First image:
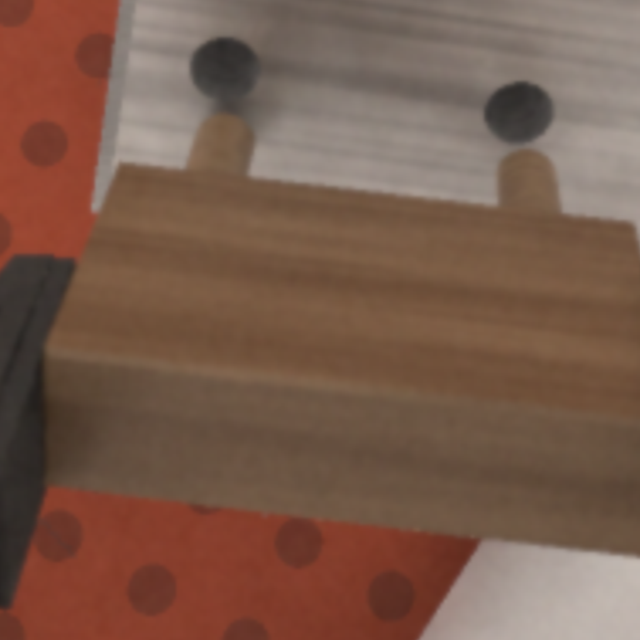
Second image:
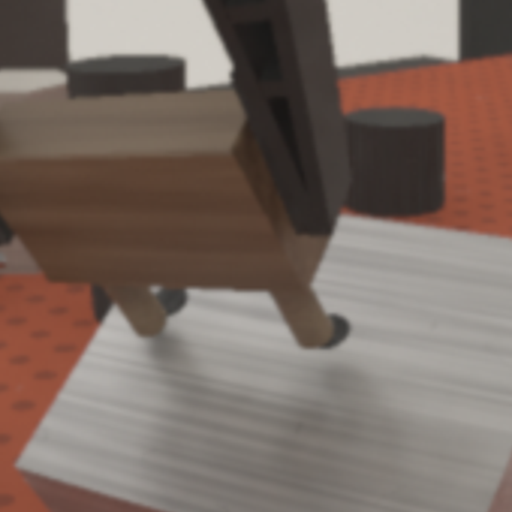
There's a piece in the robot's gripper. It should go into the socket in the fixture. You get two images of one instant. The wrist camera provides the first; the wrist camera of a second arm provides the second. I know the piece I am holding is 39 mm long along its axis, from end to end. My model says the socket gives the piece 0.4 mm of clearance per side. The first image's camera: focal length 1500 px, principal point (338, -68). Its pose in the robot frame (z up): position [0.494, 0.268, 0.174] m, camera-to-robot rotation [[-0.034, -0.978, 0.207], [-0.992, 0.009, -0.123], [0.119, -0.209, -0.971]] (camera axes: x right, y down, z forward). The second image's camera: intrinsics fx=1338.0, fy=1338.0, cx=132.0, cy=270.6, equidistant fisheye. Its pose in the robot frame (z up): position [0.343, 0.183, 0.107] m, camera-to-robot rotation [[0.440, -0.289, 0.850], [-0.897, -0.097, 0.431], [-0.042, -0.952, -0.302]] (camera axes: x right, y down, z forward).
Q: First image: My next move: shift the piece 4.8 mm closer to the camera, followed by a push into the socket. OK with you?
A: Not yet. Tilt the piece's back end 5 degrees right, pivoting on its leading end. Twist it 4 degrees clockwise, as seen from its back end. Then make that move, and push it straight in.
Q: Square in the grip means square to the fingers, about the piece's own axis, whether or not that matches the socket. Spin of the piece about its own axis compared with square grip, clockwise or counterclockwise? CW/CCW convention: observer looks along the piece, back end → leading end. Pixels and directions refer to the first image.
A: Clockwise
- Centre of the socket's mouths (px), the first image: (373, 91)
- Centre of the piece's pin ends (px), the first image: (375, 155)
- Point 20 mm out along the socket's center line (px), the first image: (386, 213)
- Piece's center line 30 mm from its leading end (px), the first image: (359, 368)
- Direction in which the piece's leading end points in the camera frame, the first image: [0.06, -0.35, 0.94]
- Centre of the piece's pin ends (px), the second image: (231, 331)
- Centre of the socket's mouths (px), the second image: (245, 315)
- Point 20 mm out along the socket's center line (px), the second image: (199, 219)
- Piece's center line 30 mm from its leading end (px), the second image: (138, 177)
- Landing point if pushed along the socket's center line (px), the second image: (237, 343)
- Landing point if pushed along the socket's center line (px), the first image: (373, 140)
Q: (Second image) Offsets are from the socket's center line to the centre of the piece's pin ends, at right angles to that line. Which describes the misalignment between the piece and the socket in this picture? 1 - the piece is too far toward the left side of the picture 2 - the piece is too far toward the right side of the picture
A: 1
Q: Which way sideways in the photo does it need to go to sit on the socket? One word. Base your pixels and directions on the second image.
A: right
